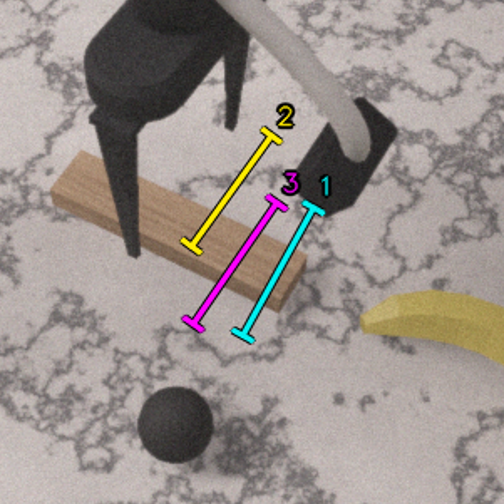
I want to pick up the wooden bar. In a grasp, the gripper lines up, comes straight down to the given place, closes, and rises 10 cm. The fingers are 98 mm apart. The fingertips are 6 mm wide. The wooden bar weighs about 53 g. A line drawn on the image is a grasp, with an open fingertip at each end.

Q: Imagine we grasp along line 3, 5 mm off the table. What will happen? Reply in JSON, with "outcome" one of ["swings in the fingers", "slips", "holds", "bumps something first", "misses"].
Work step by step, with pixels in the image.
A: Open fingertips: (193, 324) and (276, 202)
Way in: clear.
The fingers overlap it by 12 mm from their tips.
Width at the pads: 34 mm
Once gripped, the pads press on it head-on.
Weight: about 53 g
Center of mass: (176, 228), 41 mm horizontally from the middle of where it's gripped
The pads can hold that.
Answer: {"outcome": "holds"}
